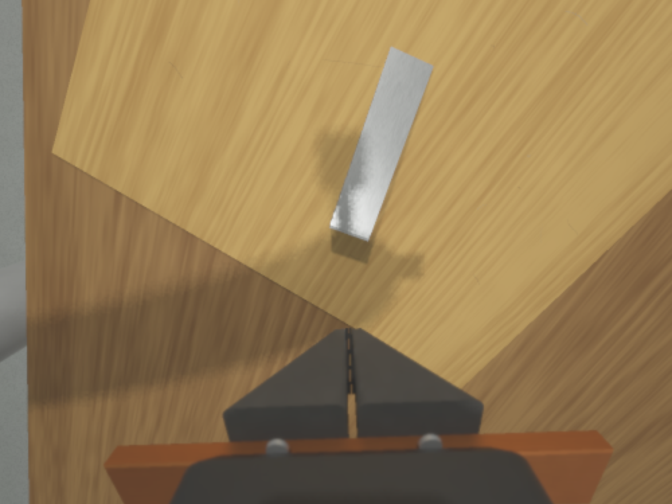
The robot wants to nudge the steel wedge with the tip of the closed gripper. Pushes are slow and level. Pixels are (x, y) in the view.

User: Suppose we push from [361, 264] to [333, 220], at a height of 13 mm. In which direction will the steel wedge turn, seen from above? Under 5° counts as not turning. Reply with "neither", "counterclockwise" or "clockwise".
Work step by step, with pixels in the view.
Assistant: In the view, it goes mostly up.
The center of mass is at [369, 172].
The push's line passes left of the center of mass.
Pushing up, left of the center of mass, turns it clockwise.
Answer: clockwise
